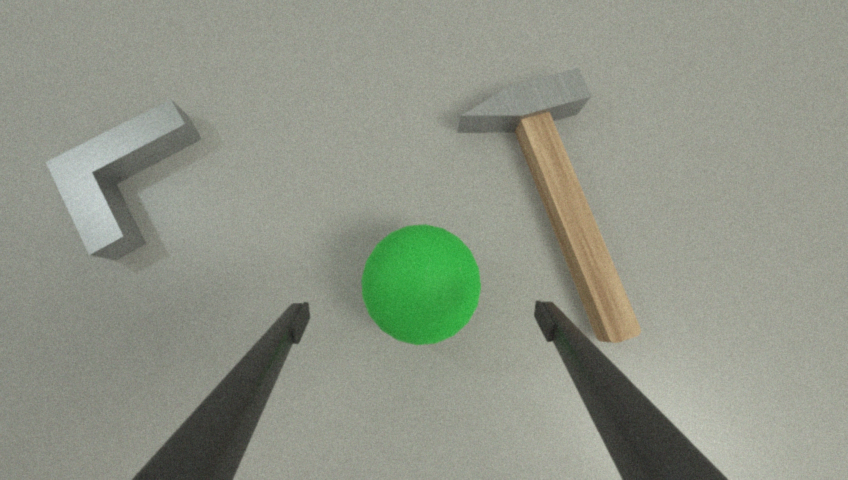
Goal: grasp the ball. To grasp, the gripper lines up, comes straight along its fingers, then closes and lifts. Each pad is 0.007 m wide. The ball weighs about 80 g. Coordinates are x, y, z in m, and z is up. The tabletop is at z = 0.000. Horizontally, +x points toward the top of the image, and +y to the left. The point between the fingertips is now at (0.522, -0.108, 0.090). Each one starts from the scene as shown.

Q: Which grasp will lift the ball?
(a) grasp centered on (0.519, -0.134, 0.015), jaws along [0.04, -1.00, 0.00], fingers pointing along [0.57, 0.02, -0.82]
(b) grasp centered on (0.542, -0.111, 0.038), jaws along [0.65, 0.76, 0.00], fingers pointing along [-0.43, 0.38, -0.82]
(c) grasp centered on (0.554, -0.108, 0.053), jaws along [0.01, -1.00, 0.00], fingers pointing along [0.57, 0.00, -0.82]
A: (b)
